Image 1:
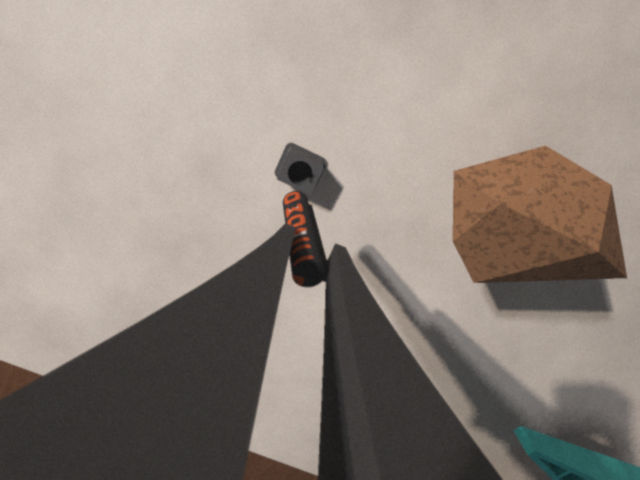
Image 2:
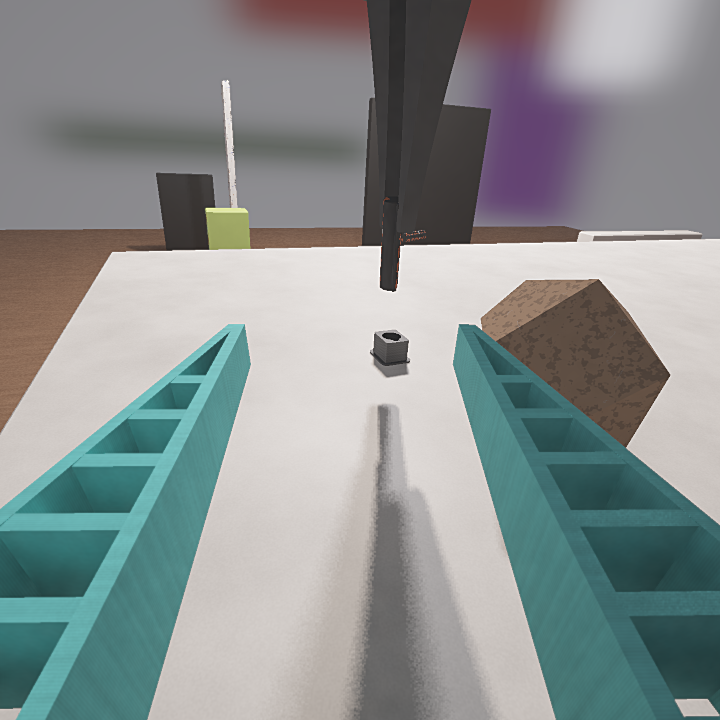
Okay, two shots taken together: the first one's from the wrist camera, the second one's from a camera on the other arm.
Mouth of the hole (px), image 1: (300,173)
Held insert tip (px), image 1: (295,202)
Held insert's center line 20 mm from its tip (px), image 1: (299,226)
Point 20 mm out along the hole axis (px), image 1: (299,183)
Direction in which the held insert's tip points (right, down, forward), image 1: [-0.14, -0.52, 0.84]
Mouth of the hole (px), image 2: (391,336)
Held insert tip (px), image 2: (388,286)
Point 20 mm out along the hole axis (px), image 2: (394,304)
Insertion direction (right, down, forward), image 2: [-0.05, 0.90, 0.43]
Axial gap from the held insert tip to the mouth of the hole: 31 mm
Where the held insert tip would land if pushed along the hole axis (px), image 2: (384,337)
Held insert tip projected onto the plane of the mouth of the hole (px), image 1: (297,183)
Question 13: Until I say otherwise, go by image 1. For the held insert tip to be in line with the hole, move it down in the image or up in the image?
Up
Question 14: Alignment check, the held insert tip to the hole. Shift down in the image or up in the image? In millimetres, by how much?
Up, 5 mm
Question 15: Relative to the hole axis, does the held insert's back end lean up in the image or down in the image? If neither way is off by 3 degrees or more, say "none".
Down
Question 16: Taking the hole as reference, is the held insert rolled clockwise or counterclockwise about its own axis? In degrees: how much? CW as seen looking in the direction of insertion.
Counterclockwise, 3 degrees
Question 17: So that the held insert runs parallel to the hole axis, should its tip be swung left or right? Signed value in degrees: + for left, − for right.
-6
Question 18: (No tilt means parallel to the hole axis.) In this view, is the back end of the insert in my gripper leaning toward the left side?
No
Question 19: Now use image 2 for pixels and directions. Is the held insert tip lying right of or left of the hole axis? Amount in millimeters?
Left, 4 mm
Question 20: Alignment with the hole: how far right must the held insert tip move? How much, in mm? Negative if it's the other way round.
4
